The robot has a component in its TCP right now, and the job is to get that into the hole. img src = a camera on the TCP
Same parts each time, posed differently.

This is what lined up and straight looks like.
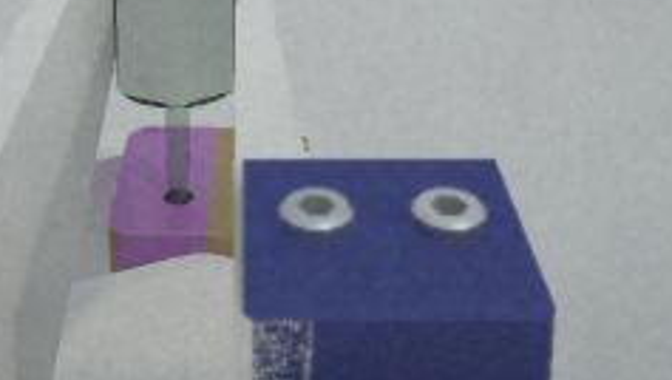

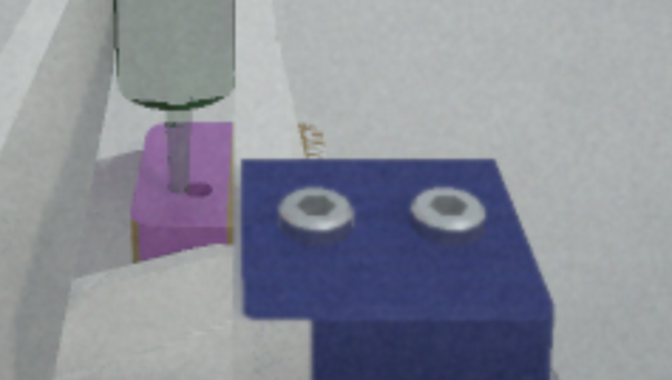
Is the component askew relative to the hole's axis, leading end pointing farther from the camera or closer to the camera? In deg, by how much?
4 degrees farther

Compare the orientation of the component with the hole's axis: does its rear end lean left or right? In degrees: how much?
0 degrees

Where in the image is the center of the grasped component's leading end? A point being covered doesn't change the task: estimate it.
(179, 188)

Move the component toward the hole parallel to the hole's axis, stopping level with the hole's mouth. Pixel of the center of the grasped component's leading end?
(179, 199)

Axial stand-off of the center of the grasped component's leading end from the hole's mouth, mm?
1.8 mm

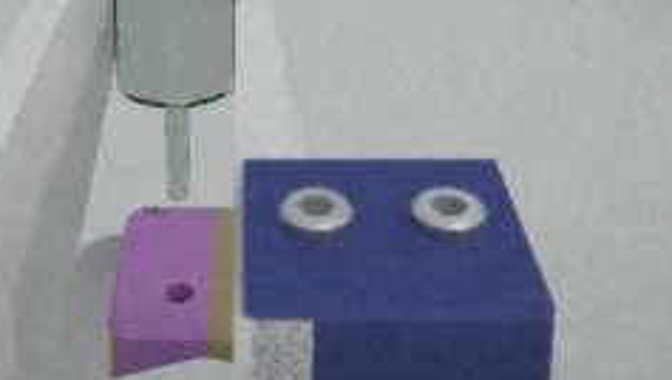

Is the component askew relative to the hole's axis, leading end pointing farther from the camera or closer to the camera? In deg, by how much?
3 degrees closer

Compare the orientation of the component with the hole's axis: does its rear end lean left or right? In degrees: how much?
0 degrees

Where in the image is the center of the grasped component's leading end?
(178, 196)

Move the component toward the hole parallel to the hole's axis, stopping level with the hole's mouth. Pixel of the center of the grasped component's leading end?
(179, 275)

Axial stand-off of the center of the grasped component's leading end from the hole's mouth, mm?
13.2 mm

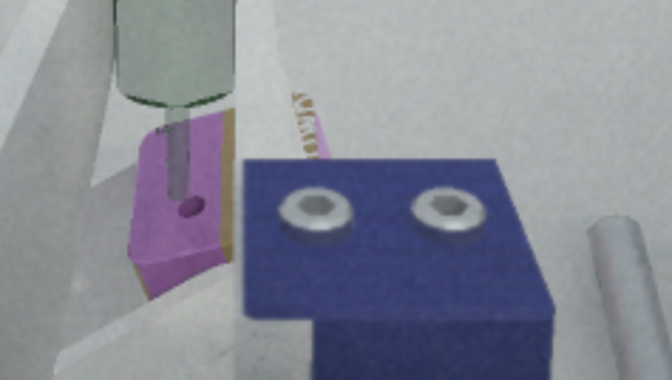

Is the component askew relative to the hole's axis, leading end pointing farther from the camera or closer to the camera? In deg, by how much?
5 degrees closer

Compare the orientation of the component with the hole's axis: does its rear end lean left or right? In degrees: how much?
19 degrees right

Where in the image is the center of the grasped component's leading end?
(178, 196)

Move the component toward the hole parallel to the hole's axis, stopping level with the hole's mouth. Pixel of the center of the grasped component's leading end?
(185, 213)

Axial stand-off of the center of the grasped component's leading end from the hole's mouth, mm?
3.2 mm

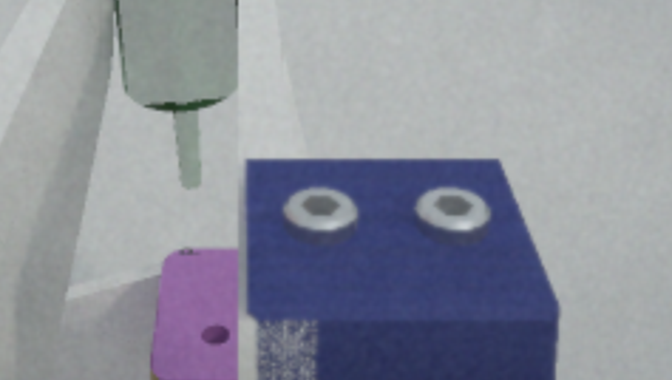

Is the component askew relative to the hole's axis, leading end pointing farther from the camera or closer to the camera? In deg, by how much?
4 degrees farther

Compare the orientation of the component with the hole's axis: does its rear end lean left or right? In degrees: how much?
2 degrees left

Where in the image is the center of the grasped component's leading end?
(191, 182)

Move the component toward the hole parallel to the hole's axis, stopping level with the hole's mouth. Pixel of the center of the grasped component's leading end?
(196, 328)

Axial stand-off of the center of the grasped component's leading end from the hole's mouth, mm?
25.0 mm

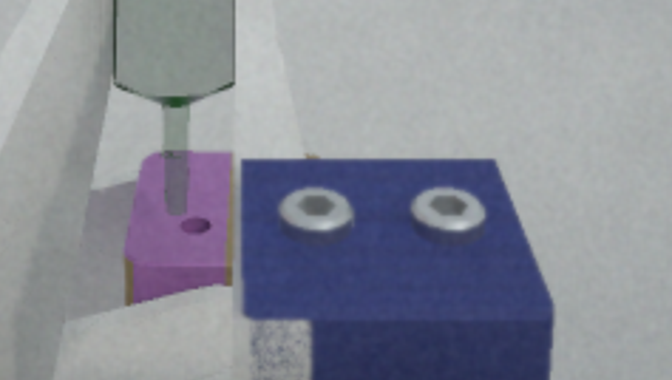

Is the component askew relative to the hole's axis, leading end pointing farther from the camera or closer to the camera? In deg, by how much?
13 degrees closer

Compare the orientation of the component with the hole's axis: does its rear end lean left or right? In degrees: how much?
0 degrees

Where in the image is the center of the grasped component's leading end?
(176, 211)

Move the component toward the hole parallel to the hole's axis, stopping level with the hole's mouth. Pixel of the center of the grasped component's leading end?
(176, 237)

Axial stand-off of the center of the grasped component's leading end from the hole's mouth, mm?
4.0 mm
